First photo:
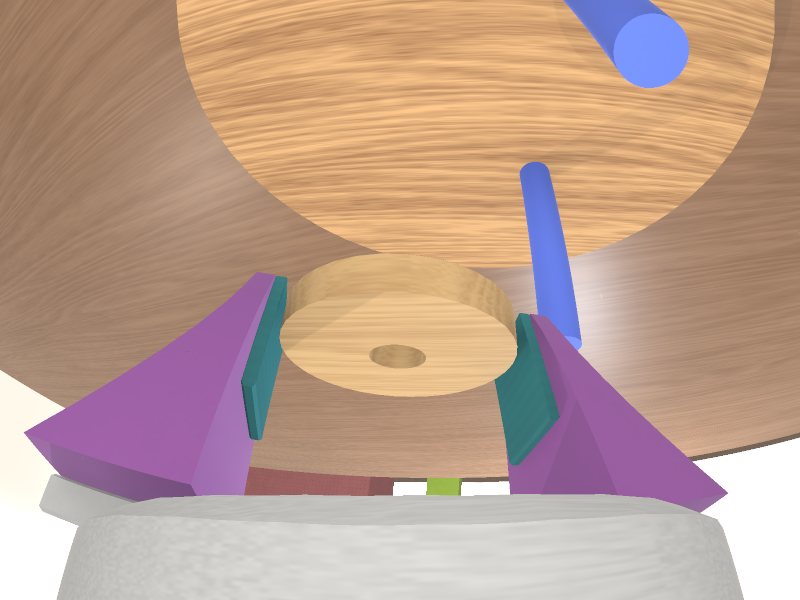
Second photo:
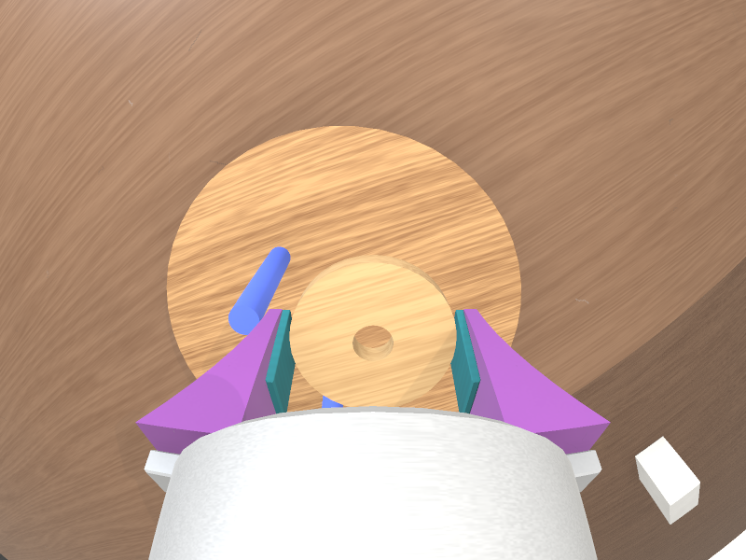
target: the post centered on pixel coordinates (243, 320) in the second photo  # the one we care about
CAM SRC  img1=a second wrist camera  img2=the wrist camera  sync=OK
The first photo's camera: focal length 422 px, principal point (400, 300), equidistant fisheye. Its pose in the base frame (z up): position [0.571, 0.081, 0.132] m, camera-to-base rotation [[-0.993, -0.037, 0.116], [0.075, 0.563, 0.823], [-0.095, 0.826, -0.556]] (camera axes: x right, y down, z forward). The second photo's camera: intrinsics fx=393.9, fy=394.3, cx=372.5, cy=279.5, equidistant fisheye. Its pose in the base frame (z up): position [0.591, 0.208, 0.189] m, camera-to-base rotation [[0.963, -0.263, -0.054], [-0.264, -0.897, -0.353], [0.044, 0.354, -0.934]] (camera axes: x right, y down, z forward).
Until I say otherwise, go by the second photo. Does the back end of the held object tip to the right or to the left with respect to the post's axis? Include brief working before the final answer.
Leading end at (373, 331)
10 mm back along its center line: (373, 348)
If it were straight, that would be at (374, 348)
The difference has a component of 1.8 px to the left
At about 3.69 px/mm, that's 1.8 / 3.69 = 0.5 mm
Its back end leans asin(0.5 / 10) = 3° that way, so its leading end points to the right
=> Left
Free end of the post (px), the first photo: (561, 346)
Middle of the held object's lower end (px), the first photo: (399, 323)
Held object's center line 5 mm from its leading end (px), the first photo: (398, 345)
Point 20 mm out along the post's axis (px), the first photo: (568, 428)
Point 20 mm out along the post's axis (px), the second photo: (225, 355)
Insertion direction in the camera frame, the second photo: [-0.04, -0.35, 0.93]
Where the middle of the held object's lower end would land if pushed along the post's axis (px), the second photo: (372, 326)
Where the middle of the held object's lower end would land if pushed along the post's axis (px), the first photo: (401, 311)
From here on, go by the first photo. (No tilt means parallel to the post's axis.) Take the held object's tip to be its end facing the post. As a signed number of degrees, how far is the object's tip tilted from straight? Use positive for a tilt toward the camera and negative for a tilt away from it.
+2°
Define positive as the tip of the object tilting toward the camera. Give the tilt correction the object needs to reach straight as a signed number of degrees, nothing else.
-2
